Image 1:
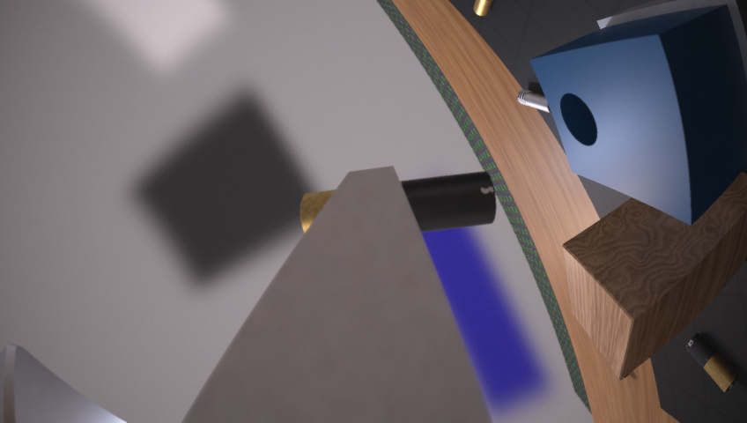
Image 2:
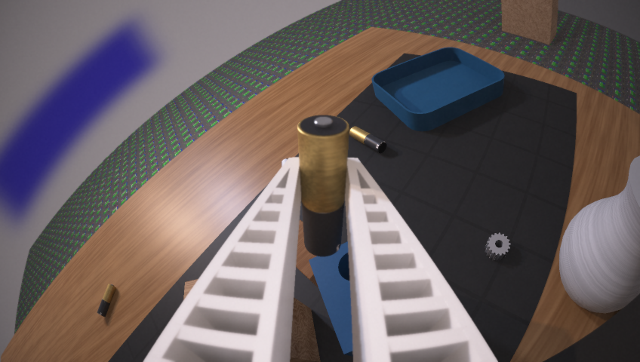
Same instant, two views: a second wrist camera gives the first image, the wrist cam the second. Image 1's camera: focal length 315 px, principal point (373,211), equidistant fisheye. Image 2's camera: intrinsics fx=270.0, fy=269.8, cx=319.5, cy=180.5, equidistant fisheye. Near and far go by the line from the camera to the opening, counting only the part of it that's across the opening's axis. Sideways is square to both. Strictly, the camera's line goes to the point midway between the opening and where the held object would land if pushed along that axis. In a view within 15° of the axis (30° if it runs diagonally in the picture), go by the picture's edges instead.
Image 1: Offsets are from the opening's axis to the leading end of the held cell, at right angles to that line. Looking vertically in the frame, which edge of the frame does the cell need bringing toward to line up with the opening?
The top edge

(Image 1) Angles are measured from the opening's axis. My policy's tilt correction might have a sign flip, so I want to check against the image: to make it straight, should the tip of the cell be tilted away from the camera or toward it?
The tip should be tilted toward the camera.

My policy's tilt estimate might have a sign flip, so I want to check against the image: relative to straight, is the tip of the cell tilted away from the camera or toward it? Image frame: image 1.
The tip is tilted away from the camera.

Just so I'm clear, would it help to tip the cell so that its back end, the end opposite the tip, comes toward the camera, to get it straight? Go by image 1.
No

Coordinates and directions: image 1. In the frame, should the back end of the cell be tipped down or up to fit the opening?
down

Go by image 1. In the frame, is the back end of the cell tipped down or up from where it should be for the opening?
up

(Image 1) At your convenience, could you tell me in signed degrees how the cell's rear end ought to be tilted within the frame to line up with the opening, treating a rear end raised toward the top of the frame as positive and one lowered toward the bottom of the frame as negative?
-21°
